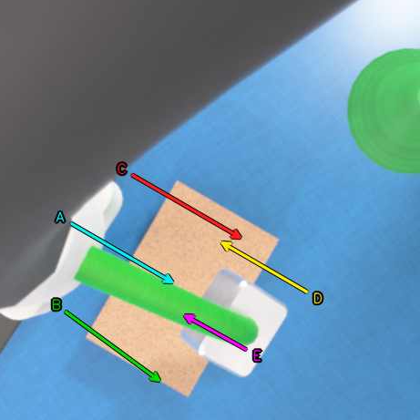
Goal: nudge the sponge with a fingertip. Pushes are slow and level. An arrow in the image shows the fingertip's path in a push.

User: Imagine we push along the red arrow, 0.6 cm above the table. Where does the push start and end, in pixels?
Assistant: From (132, 175) to (239, 237)

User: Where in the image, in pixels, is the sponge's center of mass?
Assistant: (183, 287)

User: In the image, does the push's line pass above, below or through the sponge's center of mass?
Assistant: Above it

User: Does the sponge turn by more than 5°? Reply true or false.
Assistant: true
